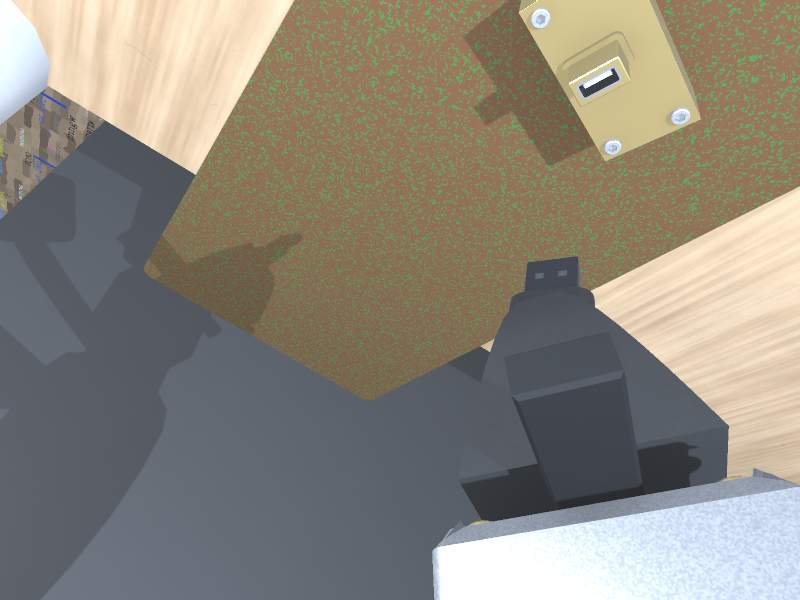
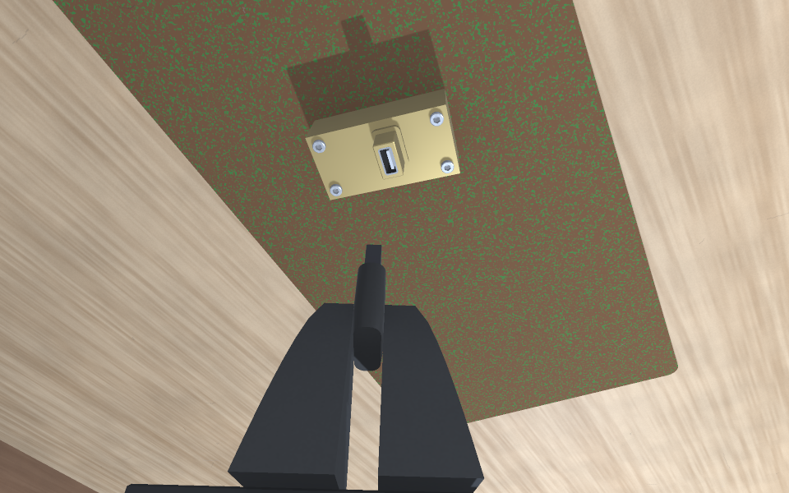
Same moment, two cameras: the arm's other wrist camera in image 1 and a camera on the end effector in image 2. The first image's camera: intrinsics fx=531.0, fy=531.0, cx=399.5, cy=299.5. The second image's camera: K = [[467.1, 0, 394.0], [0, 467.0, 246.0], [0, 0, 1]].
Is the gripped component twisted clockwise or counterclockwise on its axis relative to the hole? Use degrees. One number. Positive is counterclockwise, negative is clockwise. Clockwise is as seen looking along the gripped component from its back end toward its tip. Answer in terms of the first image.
-17

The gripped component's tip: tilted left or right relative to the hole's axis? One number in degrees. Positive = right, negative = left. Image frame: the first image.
0

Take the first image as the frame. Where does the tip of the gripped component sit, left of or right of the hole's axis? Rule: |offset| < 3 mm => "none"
Left

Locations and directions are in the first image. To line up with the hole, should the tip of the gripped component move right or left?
Right
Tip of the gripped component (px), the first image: [553, 265]
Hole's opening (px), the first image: [598, 83]
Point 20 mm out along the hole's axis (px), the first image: [599, 114]
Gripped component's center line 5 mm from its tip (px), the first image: [552, 279]
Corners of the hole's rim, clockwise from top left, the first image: [578, 86], [613, 67], [620, 79], [584, 98]
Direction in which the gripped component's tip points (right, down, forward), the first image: [0.23, -0.71, 0.67]
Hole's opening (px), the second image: [388, 161]
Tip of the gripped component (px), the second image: [373, 260]
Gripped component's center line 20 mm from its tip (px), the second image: [370, 307]
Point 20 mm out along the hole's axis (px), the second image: [384, 181]
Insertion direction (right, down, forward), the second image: [0.07, -0.59, 0.80]
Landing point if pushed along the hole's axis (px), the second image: [394, 139]
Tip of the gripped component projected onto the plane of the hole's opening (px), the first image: [564, 85]

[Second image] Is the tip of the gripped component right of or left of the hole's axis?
Right
